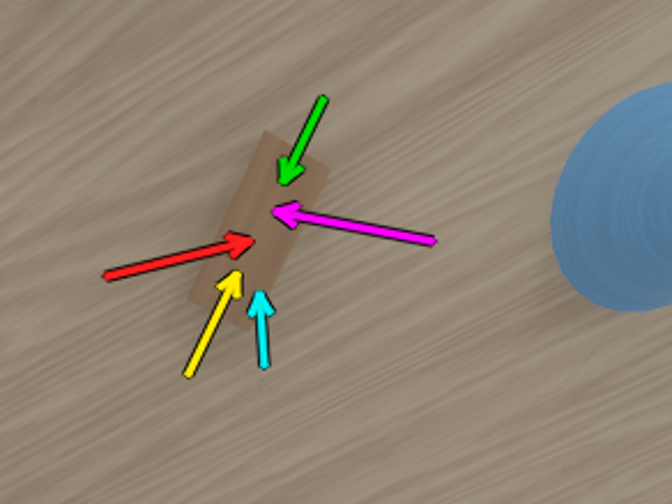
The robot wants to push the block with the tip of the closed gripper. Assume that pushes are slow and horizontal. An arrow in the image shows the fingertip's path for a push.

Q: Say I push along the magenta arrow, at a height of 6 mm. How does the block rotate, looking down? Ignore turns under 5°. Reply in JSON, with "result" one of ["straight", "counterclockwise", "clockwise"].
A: {"result": "counterclockwise"}
